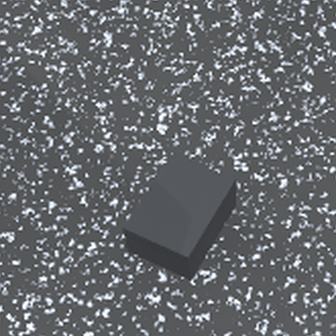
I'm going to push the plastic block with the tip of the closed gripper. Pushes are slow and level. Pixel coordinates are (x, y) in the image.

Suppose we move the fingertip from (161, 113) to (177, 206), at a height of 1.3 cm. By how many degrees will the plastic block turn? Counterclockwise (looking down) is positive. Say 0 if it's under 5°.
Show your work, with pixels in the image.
In the image, it goes mostly down.
The center of mass is at (181, 215).
The push's line passes through the center of mass.
Pushing down, through the center of mass, slides it with almost no turn.
Answer: 0
